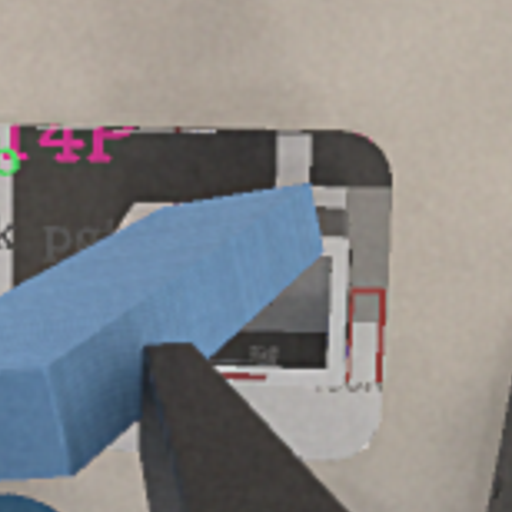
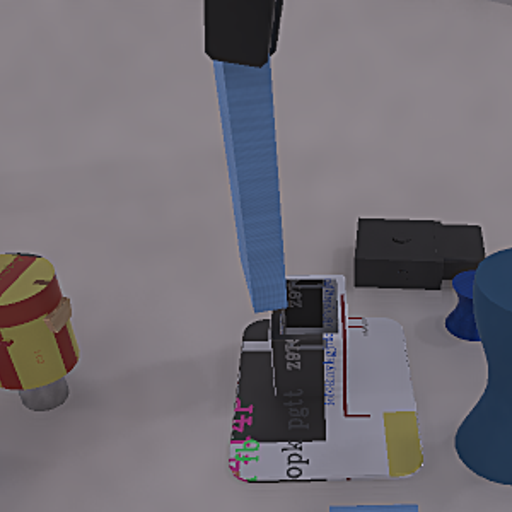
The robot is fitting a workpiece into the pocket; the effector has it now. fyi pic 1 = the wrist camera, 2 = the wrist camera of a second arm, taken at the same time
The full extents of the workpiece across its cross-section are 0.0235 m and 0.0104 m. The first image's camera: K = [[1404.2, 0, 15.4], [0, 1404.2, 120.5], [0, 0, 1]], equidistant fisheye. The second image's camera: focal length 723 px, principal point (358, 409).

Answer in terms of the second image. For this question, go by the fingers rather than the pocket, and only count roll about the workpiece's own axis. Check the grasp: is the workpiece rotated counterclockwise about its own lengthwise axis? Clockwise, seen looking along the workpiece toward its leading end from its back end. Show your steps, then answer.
Across its leading end, its midline runs from (247, 286) to (279, 281)
Square in the fingers, that would run from (247, 284) to (279, 284)
So it's rolled about 14° counterclockwise
=> Yes
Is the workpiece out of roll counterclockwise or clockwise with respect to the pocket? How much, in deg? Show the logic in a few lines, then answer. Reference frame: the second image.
Across its leading end, its midline runs from (247, 286) to (279, 281)
Matched to the pocket, that would run from (247, 284) to (279, 284)
So it's rolled about 13° counterclockwise
=> Counterclockwise, 13 deg
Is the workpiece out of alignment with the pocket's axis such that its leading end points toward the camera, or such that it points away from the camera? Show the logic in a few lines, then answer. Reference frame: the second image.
If it were straight, the workpiece would be seen about 57° from end-on
It's seen about 43° from end-on
Its back end leans 57 - 43 = 14° toward the camera, so its leading end points away from the camera
=> Away
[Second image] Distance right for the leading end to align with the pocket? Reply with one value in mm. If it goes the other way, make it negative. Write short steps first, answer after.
Leading end at (263, 284), pocket at (309, 305)
Gap along the axis ≈ 6.9 mm
Pushed straight in, it lands at (265, 302)
Its miss has a component of 44.2 px left
Scale that way ≈ 3.09 px/mm
Offset = 44.2 / 3.09 = 14.3 mm
=> 14.3
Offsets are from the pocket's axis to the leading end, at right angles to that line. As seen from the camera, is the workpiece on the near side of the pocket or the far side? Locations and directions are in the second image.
far
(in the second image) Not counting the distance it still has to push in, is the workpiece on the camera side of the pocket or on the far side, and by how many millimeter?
On the far side, 3.0 mm.
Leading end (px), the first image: (242, 228)
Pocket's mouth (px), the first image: (229, 310)
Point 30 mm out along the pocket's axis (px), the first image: (214, 369)
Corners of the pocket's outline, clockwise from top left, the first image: (129, 250), (332, 256), (327, 369), (128, 361)
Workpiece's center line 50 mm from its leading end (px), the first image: (113, 318)
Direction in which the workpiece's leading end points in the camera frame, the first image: [0.44, -0.14, 0.89]
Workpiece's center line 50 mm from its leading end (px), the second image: (249, 151)
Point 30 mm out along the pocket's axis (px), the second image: (306, 220)
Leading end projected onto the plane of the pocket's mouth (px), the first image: (245, 219)
